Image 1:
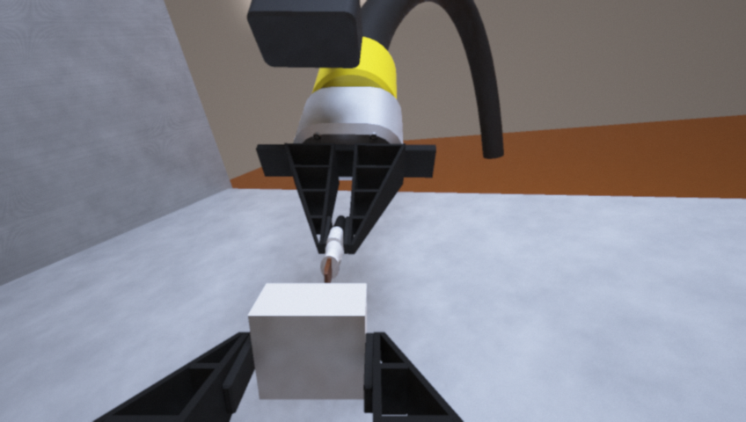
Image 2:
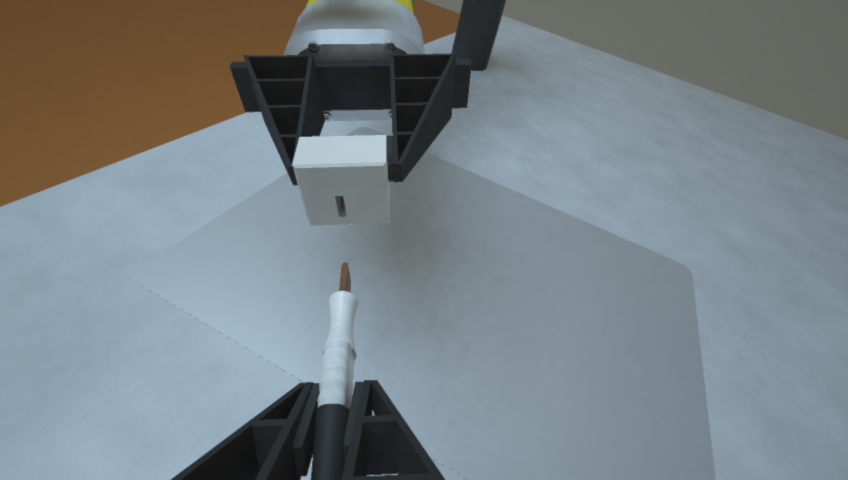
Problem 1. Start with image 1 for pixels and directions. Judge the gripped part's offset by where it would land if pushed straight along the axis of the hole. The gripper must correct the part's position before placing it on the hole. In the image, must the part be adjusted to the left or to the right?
To the right
